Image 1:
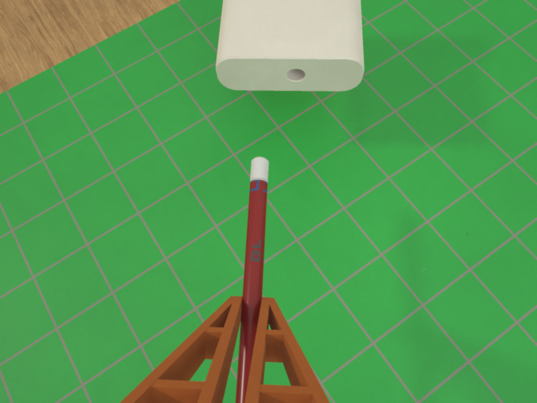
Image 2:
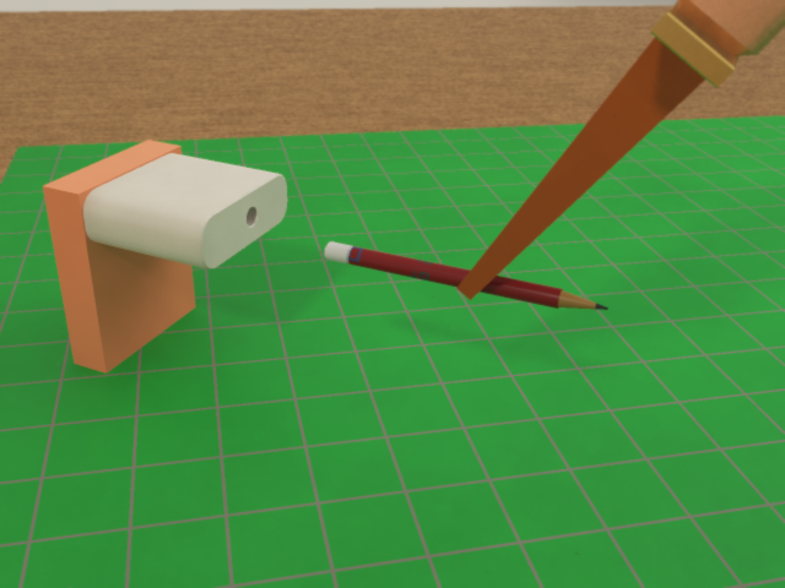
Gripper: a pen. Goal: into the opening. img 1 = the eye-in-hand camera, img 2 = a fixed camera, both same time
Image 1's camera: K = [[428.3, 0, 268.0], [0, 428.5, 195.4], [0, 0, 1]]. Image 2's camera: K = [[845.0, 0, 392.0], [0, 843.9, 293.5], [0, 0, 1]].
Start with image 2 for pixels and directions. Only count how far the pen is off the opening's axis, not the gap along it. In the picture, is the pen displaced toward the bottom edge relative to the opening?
Yes
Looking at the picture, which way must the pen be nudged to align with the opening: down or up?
Up
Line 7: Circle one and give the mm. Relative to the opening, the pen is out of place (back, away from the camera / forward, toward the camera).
Forward, toward the camera, 12.5 mm
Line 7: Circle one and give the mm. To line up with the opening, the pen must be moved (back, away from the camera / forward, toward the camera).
Back, away from the camera, 12.5 mm
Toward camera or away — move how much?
12.5 mm away from the camera.
